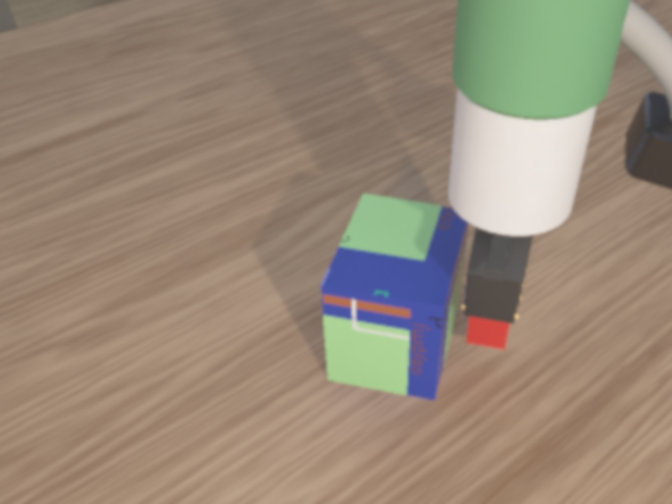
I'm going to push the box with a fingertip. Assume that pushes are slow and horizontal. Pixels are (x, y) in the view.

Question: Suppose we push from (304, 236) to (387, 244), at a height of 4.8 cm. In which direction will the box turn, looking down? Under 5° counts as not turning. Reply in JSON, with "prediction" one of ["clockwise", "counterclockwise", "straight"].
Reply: {"prediction": "clockwise"}

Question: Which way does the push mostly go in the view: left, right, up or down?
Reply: right
